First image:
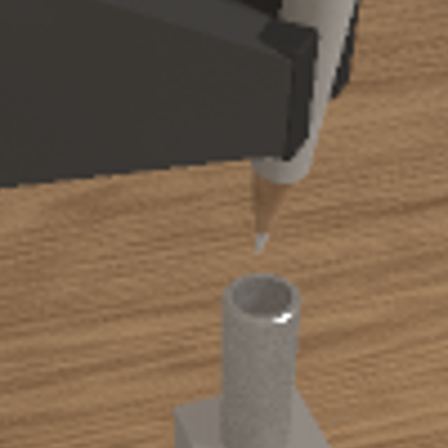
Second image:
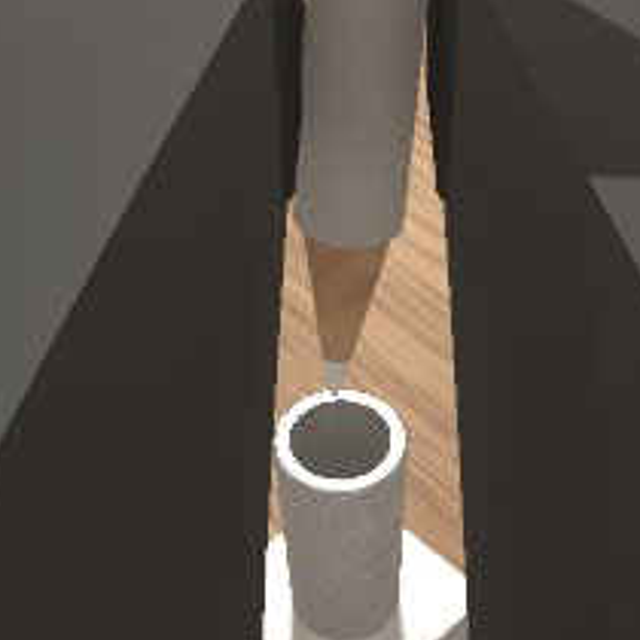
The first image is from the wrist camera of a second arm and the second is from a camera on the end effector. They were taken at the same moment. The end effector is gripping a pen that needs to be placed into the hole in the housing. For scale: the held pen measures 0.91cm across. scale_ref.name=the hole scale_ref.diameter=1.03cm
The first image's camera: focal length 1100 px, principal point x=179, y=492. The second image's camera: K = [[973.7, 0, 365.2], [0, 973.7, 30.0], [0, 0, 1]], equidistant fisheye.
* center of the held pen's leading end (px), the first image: x=257, y=250
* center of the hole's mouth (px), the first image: x=262, y=296
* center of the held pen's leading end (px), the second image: x=333, y=393
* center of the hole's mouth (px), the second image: x=340, y=438
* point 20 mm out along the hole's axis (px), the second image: x=335, y=298
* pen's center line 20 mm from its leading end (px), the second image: x=349, y=205
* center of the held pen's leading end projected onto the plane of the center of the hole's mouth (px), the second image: x=335, y=449
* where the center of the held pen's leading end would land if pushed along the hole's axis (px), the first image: x=255, y=292

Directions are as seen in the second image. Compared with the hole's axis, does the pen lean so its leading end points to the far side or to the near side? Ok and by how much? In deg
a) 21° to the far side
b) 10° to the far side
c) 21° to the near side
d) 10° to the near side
d

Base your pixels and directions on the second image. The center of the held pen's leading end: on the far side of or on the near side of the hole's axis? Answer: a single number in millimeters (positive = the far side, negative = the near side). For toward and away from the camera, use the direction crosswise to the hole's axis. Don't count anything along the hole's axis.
-1

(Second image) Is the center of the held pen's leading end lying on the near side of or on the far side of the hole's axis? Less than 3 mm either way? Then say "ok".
ok

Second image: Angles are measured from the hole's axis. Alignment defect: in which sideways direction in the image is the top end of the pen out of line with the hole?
Right

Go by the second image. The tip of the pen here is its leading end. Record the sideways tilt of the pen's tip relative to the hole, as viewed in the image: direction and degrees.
Left, 5°

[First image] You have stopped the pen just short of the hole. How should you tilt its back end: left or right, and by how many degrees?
Left, 8°

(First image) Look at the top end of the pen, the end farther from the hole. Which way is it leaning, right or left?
Right
